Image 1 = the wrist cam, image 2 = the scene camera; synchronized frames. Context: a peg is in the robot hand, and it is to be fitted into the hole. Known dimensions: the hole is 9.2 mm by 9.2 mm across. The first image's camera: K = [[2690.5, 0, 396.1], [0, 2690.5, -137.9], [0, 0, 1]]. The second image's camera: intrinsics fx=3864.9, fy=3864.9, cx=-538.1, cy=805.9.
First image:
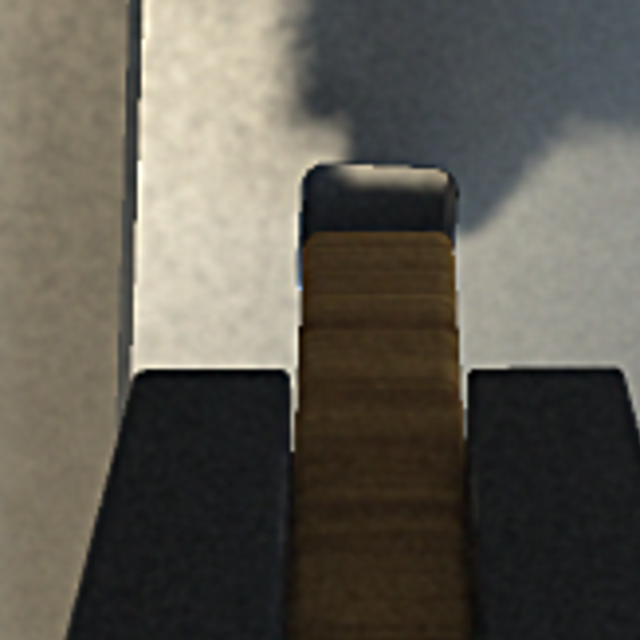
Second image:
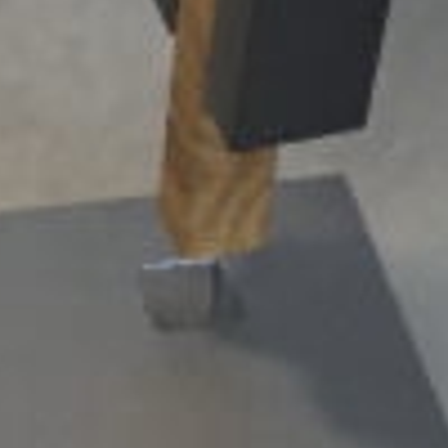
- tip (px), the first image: (378, 296)
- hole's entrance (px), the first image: (376, 235)
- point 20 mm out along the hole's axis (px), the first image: (377, 409)
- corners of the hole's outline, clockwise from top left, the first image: (305, 163), (457, 171), (446, 305), (297, 298)
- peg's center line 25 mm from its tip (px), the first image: (379, 568)
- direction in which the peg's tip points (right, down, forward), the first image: [-0.01, -0.39, 0.92]
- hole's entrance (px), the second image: (188, 295)
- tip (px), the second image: (211, 224)
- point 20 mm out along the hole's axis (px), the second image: (217, 140)
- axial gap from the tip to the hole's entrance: 9.3 mm
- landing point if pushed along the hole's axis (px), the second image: (198, 294)
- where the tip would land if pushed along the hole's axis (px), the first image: (378, 221)

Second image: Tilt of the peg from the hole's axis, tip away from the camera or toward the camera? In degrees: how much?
away, 1°

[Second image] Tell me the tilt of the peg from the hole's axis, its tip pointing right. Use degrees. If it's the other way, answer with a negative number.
3

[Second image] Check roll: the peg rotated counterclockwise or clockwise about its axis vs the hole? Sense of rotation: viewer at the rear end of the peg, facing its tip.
counterclockwise

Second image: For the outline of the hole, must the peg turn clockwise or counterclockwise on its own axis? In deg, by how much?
clockwise, 4°

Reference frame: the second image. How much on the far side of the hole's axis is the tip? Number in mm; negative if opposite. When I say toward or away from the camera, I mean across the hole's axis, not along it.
0.3

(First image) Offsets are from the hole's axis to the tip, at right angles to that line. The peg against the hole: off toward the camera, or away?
toward the camera
